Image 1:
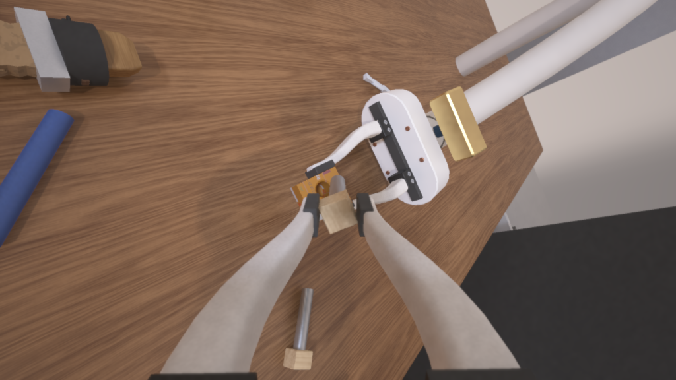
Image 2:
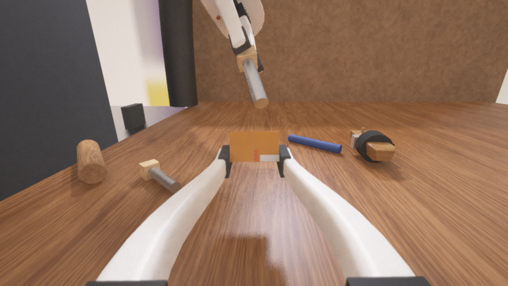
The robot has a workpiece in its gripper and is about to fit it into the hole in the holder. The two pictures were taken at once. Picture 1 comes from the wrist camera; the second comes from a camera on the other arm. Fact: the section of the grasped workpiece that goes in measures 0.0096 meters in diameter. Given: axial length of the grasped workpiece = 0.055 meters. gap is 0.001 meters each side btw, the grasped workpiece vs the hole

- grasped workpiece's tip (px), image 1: (337, 182)
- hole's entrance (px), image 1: (323, 189)
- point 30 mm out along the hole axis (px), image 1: (341, 183)
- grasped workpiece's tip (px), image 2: (261, 103)
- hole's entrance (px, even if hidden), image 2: (259, 133)
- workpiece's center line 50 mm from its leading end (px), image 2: (246, 57)
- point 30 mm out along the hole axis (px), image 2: (259, 89)
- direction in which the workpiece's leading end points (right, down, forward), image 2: [0.22, 0.81, -0.54]
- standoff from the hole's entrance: 0.0196 m
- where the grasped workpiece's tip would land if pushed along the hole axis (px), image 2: (261, 133)
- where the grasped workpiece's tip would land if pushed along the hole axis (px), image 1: (326, 185)
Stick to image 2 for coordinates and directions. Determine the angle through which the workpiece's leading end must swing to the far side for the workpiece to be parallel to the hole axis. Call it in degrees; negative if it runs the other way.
31
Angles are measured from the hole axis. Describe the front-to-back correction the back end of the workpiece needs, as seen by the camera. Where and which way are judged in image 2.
Leaning toward the camera
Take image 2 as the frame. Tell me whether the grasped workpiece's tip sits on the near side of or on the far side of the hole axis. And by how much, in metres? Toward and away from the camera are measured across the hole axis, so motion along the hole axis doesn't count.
near side, 0.0029 m
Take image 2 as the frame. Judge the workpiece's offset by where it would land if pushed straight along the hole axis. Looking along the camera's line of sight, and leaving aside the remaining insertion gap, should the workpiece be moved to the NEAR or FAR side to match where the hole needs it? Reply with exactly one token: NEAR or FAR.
FAR
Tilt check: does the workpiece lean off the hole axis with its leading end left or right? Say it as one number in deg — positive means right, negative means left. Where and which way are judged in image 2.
13
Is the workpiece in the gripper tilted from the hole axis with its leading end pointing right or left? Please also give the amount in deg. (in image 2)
right, 13 degrees
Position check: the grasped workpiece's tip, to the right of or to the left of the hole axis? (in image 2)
right
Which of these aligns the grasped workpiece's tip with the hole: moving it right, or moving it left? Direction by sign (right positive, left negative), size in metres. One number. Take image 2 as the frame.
-0.0014
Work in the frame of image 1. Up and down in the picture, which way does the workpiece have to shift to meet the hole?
Down
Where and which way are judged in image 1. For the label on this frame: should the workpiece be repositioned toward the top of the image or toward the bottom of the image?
Bottom
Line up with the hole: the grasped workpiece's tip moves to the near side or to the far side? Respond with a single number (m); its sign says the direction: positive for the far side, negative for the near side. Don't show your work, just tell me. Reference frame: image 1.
-0.0028
